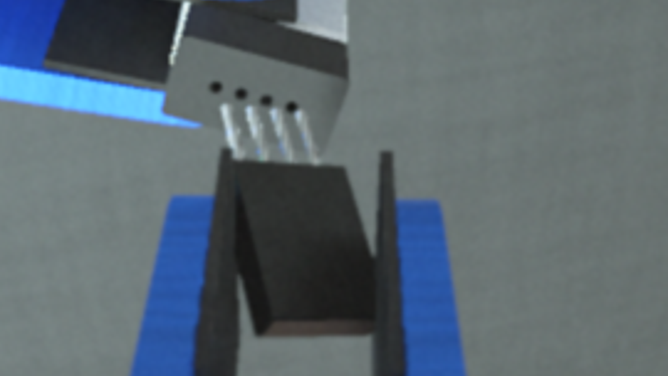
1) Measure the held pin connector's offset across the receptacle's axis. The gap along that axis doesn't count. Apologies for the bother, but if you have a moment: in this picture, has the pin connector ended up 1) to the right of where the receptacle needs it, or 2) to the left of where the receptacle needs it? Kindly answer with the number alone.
1
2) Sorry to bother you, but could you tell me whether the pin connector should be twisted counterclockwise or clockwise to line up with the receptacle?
Counterclockwise
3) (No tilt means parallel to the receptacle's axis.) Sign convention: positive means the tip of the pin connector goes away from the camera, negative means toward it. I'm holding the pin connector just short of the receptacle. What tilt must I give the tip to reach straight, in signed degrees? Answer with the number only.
24
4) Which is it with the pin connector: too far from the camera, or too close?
Too close to the camera, 3 mm.
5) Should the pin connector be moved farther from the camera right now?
Yes
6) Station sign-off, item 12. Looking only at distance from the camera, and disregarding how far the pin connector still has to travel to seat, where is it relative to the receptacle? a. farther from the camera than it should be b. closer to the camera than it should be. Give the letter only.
b
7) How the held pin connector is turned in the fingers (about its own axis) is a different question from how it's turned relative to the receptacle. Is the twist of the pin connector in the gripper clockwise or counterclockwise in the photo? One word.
clockwise
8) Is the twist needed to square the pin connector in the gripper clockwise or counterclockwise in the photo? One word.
counterclockwise
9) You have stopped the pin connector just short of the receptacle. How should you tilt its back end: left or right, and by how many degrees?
Left, 16°
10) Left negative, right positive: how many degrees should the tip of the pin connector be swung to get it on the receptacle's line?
16°
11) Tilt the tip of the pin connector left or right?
Right
